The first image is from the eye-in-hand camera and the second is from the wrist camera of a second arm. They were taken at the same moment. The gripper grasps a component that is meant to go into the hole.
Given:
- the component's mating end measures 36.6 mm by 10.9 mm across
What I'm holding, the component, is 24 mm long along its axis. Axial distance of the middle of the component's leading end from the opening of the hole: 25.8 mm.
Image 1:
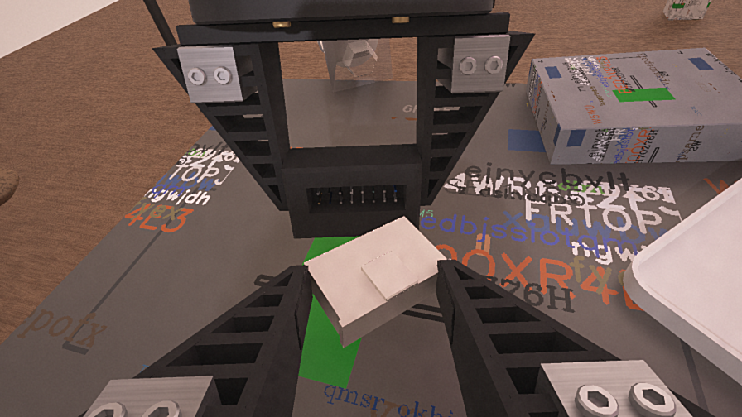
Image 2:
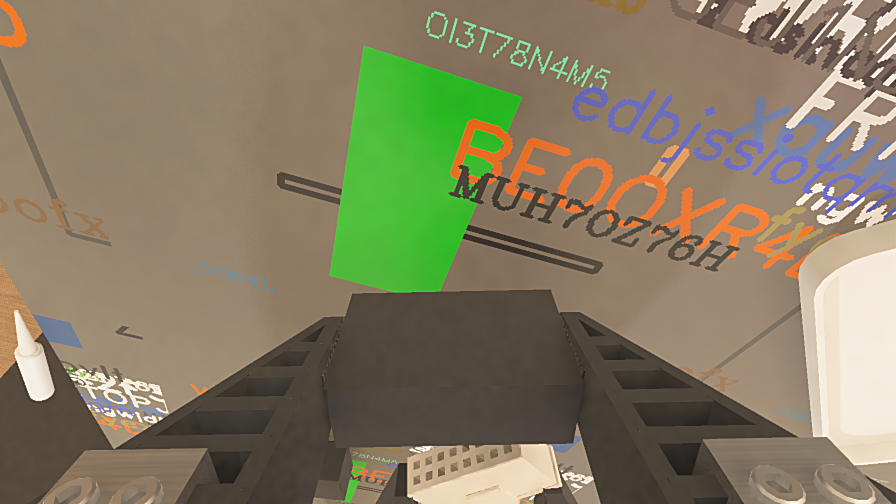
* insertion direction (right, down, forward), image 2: [-0.02, -0.86, -0.51]
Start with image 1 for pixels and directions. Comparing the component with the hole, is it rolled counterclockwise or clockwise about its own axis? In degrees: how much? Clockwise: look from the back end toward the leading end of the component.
0°
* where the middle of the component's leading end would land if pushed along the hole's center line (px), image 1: (357, 205)
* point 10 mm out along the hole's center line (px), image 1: (356, 214)
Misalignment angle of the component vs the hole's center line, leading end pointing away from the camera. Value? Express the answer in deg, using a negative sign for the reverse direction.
-10
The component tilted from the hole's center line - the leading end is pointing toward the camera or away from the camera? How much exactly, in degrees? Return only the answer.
toward, 10°
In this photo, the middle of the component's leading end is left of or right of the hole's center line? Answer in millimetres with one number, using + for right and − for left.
0.3
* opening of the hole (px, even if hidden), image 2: (458, 401)
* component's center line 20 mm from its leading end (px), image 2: (494, 479)
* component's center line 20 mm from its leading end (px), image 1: (393, 293)
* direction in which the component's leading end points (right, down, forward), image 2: [-0.54, -0.61, -0.58]
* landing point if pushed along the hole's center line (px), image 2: (459, 392)
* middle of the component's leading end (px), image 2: (459, 457)
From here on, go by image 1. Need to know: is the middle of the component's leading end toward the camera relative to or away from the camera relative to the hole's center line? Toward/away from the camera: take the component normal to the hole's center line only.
away
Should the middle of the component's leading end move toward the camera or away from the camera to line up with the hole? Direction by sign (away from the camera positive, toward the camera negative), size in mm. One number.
-2.7
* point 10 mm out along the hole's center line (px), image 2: (459, 428)
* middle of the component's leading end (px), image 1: (356, 248)
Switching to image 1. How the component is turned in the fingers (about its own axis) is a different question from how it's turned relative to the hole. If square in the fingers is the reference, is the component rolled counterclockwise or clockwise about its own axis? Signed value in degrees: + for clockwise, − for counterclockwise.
4
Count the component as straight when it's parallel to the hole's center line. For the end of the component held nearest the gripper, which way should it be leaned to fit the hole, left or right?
left
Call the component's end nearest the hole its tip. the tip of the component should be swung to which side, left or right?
right
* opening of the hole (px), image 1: (356, 199)
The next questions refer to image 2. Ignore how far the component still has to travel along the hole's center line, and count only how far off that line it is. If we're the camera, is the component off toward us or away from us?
away from us
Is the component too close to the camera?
No.
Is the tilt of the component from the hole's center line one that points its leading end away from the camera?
no
